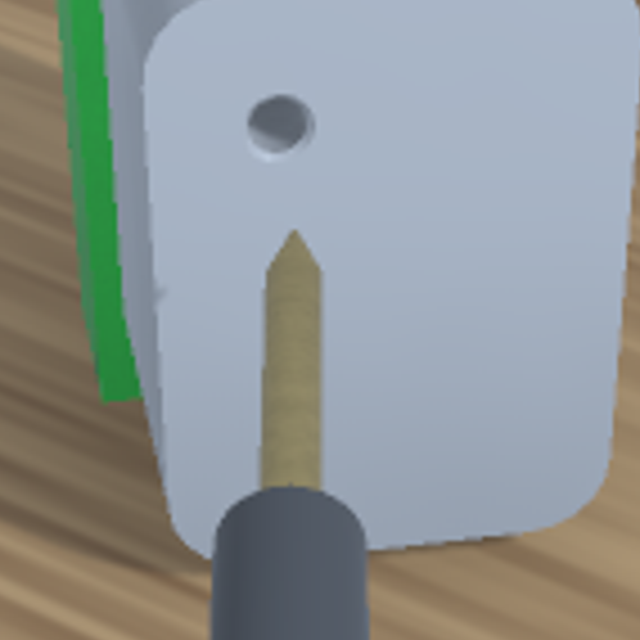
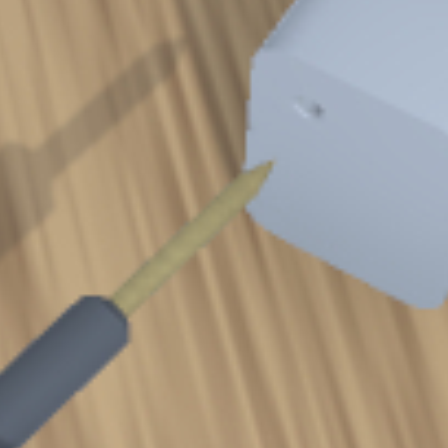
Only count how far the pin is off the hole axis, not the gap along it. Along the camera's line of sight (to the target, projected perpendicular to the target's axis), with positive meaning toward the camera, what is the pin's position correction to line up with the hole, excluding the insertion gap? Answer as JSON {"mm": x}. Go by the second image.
{"mm": 3.6}
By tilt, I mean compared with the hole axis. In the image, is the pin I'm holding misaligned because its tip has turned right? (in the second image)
Yes
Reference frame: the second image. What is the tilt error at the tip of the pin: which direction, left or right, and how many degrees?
Right, 10°
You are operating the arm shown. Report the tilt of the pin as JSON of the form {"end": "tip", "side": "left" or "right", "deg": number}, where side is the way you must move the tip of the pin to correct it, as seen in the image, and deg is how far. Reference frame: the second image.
{"end": "tip", "side": "left", "deg": 10}
